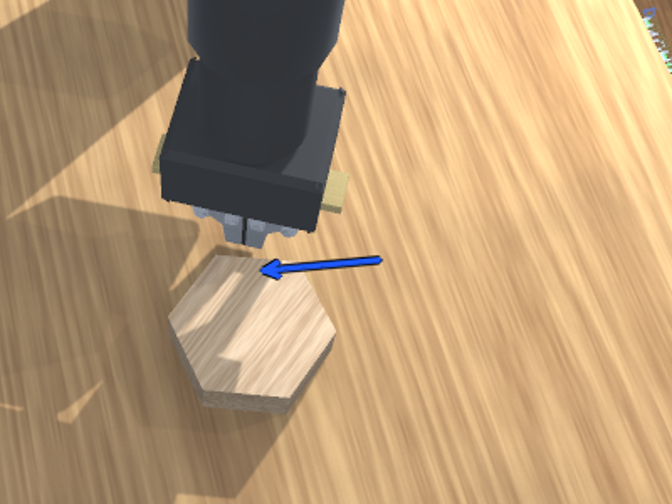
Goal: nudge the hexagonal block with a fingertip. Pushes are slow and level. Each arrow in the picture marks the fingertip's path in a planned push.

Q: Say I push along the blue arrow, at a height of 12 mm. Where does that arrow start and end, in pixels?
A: From [378, 260] to [264, 270]

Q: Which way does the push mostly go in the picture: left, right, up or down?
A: left

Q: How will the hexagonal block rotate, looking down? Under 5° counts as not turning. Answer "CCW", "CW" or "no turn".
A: CCW
